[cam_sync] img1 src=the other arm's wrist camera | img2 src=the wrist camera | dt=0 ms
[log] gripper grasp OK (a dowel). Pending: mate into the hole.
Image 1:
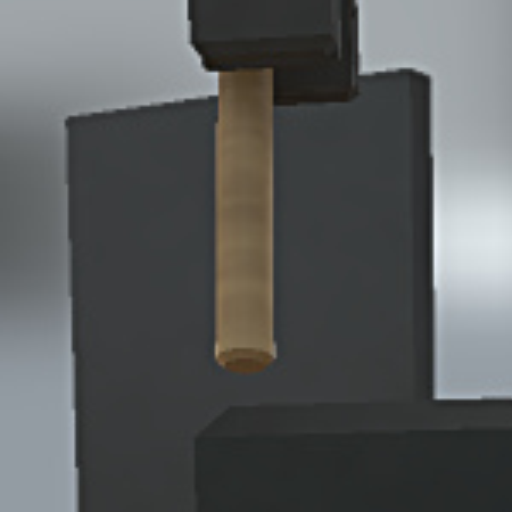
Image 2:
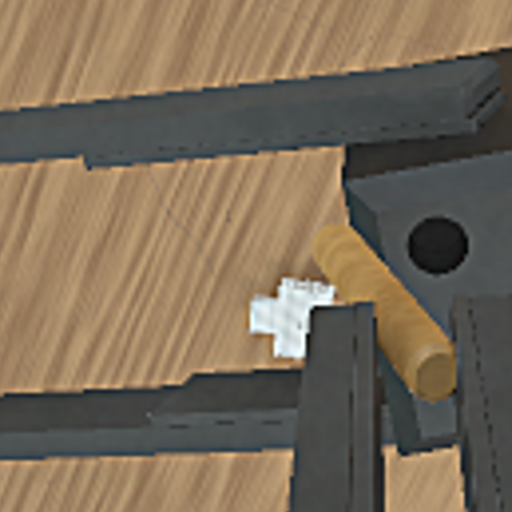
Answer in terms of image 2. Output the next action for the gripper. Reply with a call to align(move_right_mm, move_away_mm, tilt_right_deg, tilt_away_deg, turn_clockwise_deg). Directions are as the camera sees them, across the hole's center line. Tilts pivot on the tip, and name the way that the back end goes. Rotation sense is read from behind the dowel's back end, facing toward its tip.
align(8.7, 1.0, -13, 2, 0)
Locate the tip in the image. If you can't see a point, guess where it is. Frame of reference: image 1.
(244, 366)
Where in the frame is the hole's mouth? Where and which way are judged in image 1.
(287, 410)
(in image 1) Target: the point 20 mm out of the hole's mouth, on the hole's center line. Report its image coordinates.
(278, 156)
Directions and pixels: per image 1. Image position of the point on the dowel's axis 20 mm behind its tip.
(245, 119)
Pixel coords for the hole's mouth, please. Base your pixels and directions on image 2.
(438, 245)
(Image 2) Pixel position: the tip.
(334, 245)
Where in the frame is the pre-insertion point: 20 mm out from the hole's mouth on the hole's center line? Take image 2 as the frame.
(447, 327)
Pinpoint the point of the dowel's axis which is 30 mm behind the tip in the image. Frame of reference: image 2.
(428, 363)
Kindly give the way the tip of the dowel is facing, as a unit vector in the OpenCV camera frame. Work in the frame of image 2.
[-0.30, -0.26, 0.92]
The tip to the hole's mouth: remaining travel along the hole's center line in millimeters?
2.5 mm
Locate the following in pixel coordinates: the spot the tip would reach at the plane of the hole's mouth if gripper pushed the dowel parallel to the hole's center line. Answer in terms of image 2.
(335, 236)
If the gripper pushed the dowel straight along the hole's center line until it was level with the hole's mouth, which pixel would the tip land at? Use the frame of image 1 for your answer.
(246, 400)
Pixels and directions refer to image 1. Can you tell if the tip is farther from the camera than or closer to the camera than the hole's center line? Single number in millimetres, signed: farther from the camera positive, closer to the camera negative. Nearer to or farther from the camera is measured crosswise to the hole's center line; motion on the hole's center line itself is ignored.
-8.2
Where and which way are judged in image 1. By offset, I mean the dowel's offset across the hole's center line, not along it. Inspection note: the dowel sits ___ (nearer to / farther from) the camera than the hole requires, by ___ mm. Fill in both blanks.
Nearer to, 8.2 mm
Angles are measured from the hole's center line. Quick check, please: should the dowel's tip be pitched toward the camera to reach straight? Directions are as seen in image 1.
No
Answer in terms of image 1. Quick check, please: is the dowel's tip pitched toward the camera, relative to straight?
Yes
